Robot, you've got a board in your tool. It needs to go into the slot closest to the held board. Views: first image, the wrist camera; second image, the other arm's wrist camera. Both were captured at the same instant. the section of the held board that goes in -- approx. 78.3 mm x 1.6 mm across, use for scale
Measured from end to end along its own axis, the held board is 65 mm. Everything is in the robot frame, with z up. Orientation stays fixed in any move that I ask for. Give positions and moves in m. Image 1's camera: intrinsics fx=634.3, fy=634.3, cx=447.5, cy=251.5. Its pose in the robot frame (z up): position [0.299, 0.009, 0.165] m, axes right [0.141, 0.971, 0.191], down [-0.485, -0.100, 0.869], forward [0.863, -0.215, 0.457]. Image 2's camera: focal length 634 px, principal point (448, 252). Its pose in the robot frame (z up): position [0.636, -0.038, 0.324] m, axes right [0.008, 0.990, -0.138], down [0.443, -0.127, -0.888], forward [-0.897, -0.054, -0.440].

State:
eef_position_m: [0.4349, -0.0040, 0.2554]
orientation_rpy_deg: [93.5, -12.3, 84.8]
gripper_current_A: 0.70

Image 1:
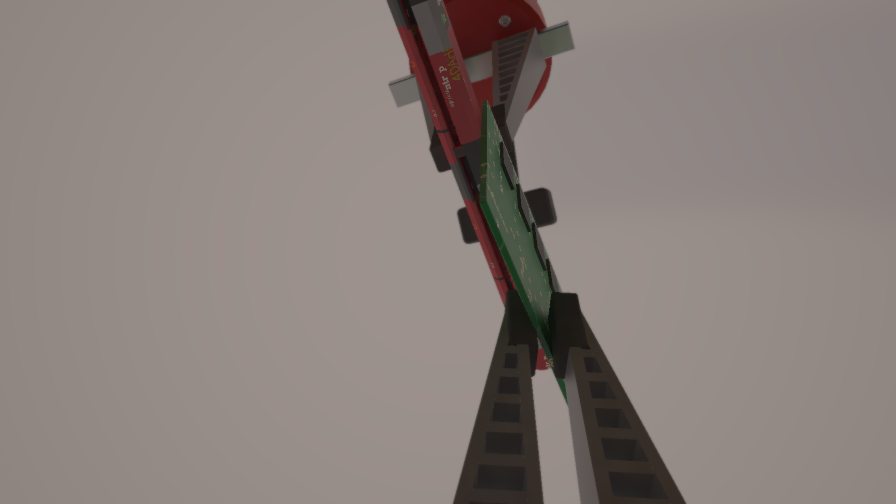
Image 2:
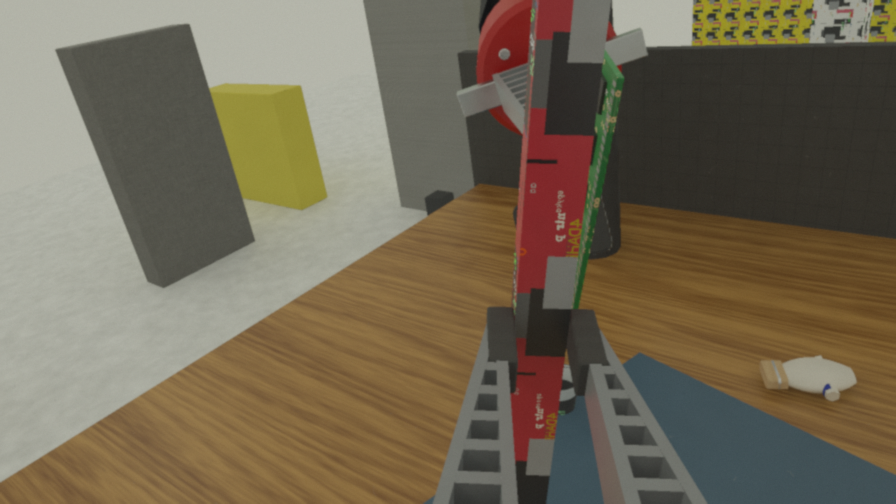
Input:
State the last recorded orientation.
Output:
[93.5, -12.3, 84.8]

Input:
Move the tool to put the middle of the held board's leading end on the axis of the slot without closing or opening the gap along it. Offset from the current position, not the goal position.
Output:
[0.0005, -0.0127, 0.0201]

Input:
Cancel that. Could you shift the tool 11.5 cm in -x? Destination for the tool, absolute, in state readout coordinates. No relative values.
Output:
[0.3199, -0.0040, 0.2554]
